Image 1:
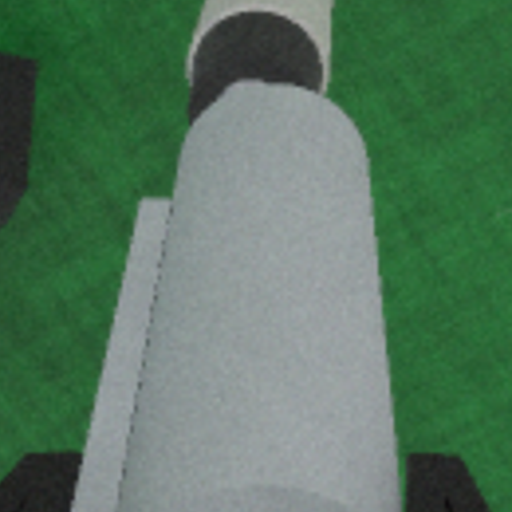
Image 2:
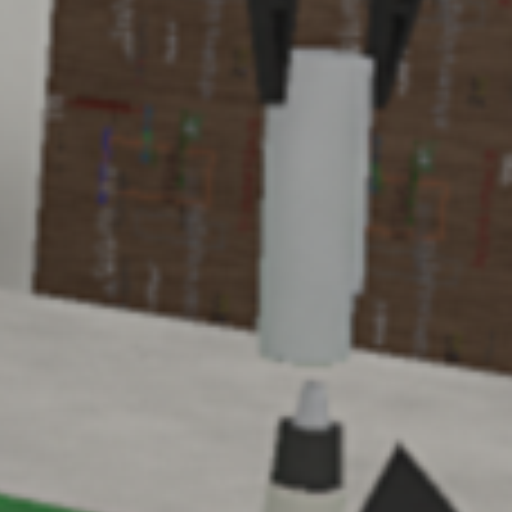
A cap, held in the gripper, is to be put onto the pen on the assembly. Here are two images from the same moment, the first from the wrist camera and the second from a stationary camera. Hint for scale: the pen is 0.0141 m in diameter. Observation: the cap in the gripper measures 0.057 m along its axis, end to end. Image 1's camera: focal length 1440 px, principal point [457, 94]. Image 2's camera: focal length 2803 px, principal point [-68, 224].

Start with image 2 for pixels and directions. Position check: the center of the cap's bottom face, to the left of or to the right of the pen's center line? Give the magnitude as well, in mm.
Left, 2.5 mm

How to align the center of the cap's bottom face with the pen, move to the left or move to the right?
Right

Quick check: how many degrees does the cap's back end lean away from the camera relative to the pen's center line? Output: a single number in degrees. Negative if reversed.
0

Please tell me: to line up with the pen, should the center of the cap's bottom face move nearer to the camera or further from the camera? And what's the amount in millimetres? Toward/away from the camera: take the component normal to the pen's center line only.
Further, 1.6 mm

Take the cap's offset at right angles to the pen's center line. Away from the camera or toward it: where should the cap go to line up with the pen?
Away from it
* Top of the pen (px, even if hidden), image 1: [245, 142]
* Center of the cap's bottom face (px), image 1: [274, 168]
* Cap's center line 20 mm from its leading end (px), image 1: [270, 277]
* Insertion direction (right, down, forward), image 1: [-0.07, -0.36, 0.93]
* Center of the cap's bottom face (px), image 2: [303, 355]
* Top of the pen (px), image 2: [314, 384]
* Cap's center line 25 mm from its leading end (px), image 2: [309, 224]
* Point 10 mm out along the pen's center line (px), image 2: [319, 332]
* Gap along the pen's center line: 5.6 mm
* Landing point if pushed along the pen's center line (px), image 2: [301, 384]
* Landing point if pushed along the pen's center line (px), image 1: [277, 144]
